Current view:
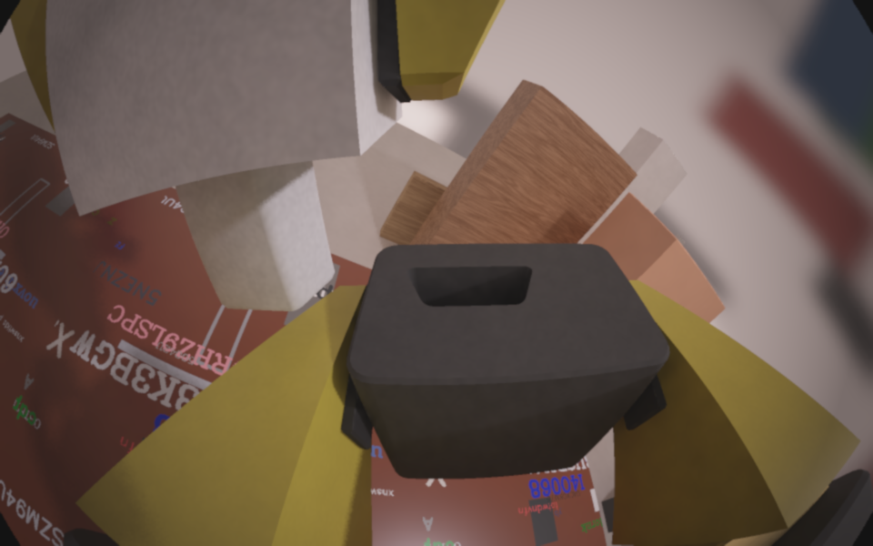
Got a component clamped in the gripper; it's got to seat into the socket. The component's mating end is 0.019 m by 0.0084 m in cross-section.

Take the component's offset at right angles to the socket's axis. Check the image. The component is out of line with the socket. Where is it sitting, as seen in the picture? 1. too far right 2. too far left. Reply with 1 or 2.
2

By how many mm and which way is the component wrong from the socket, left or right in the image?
29.0 mm left

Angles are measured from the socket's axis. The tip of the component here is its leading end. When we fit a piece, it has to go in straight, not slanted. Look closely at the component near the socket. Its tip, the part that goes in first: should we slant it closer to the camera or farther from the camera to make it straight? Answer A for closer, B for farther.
B

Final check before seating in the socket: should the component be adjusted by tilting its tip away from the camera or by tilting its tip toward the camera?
It should be adjusted by tilting its tip 2° away from the camera.

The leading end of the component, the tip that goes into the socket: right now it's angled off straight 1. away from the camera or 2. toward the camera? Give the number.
2
